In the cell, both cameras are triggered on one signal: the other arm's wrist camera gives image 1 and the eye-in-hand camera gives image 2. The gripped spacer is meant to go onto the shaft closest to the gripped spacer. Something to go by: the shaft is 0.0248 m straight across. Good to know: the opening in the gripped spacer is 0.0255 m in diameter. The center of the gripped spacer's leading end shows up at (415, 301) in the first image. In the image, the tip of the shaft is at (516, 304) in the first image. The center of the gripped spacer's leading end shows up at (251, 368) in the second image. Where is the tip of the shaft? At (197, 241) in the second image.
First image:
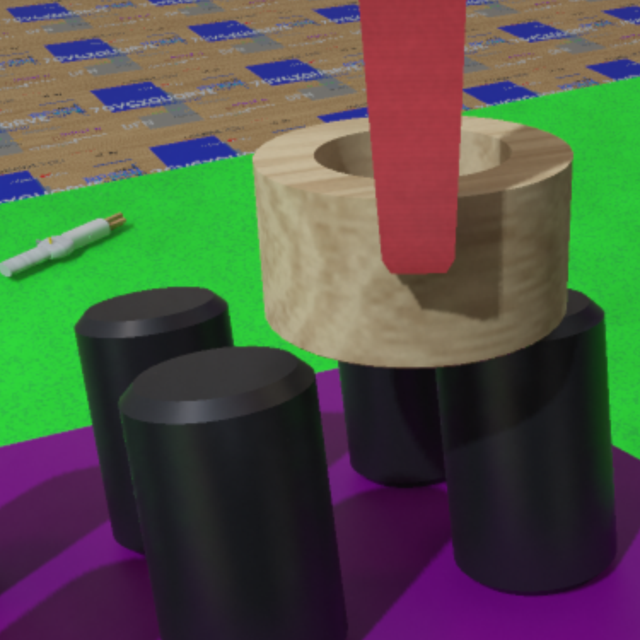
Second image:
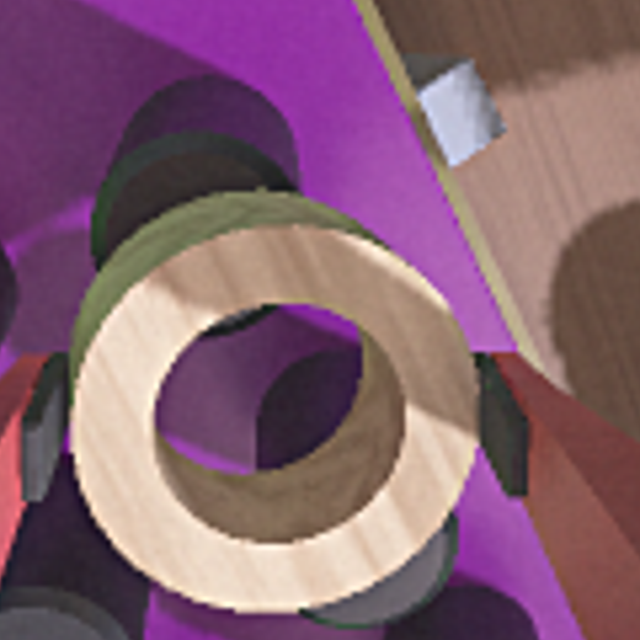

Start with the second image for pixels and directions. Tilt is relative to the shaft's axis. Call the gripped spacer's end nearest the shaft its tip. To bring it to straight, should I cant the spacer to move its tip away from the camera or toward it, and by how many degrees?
Tip toward the camera, 5°
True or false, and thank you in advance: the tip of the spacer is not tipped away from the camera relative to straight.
False
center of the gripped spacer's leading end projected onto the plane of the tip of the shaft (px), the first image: (418, 325)
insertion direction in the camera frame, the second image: [0.01, -0.08, 1.00]
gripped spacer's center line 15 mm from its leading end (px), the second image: (271, 408)
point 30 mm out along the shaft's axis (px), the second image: (184, 331)
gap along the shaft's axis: 3 mm
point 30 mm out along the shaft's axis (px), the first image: (499, 91)
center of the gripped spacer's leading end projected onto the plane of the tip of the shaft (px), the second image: (251, 357)
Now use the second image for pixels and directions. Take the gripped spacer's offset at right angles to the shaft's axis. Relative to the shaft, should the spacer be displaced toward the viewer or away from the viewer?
Toward the viewer
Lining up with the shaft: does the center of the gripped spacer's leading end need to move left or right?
left
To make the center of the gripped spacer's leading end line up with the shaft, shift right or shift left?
left
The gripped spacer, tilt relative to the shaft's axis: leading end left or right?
left
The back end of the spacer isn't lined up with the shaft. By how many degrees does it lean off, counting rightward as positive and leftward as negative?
+8°
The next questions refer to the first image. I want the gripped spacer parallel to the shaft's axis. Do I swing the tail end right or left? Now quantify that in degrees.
left, 5°
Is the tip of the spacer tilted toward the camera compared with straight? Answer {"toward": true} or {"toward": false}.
{"toward": false}
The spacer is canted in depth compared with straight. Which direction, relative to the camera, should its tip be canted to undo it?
Toward the camera
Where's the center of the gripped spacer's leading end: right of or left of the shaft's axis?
left
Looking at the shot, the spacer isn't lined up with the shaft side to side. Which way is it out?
Left
